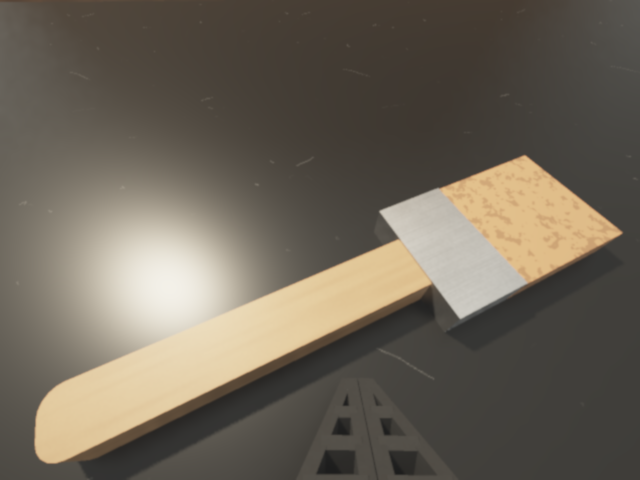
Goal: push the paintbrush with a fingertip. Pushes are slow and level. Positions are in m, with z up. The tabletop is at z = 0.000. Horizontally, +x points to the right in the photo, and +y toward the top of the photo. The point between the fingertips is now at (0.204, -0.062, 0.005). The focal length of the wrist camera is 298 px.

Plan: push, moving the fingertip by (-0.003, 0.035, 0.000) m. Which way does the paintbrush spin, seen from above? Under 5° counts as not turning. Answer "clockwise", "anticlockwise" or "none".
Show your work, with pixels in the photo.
The push goes from (356, 388) to (341, 275).
In the photo, it goes mostly up.
The center of mass is at (406, 270).
The push's line passes left of the center of mass.
Pushing up, left of the center of mass, turns it clockwise.
Answer: clockwise

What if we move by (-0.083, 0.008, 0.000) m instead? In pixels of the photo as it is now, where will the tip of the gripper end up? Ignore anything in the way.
(68, 358)
